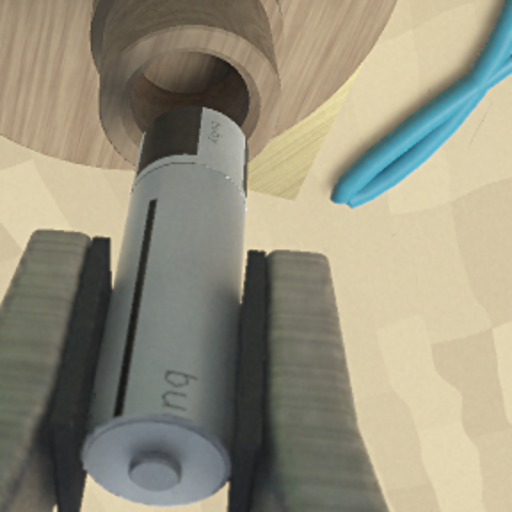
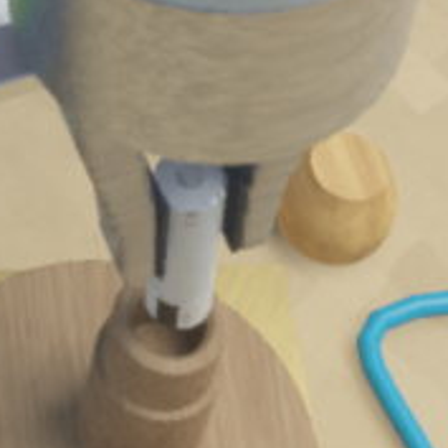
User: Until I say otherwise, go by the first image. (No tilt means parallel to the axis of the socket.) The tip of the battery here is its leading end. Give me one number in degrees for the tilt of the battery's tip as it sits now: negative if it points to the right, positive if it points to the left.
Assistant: -6°
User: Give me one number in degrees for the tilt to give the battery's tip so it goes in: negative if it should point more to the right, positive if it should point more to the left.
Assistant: +6°
